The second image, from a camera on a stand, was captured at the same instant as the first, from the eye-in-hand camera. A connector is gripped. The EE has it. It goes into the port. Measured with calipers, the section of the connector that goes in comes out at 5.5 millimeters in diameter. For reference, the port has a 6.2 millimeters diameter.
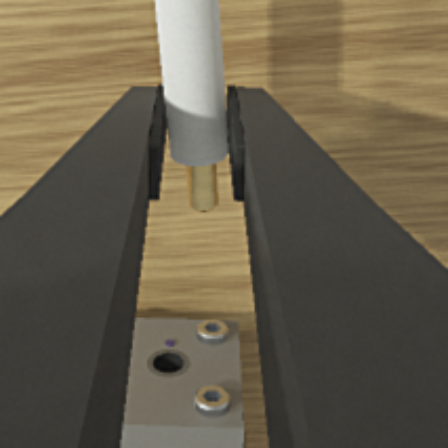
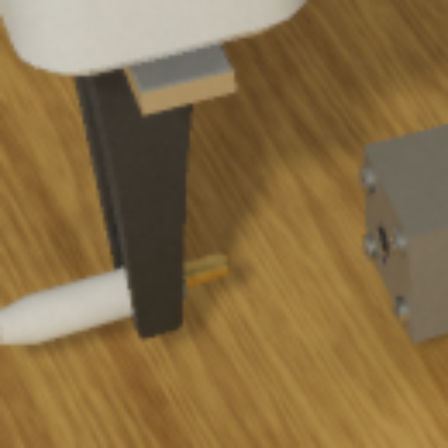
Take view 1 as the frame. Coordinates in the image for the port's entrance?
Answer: [168, 362]

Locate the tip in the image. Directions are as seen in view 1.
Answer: [204, 206]

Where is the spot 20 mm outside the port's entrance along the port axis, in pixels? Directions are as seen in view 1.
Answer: [168, 272]

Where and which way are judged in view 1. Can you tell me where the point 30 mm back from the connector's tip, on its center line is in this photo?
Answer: [191, 52]

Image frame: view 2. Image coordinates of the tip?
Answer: [226, 262]

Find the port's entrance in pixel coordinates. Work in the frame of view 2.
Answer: [383, 240]

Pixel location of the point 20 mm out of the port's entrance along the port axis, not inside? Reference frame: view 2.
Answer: [296, 264]

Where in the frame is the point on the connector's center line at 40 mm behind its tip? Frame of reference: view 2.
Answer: [44, 315]

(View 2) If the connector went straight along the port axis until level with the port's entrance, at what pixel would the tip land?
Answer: [374, 221]

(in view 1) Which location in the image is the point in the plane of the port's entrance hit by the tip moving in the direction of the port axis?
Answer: [202, 364]

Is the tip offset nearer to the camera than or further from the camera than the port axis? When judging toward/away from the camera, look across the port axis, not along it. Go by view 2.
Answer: further

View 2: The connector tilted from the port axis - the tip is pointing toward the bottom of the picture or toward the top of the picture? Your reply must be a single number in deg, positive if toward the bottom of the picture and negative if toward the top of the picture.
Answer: -1

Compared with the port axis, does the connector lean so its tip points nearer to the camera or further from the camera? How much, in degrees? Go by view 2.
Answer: further, 6°

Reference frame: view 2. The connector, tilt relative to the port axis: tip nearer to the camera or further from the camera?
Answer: further

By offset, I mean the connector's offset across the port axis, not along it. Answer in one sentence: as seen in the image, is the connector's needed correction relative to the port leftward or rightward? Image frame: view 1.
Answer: Its needed correction is leftward.

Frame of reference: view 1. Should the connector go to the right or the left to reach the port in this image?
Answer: The left
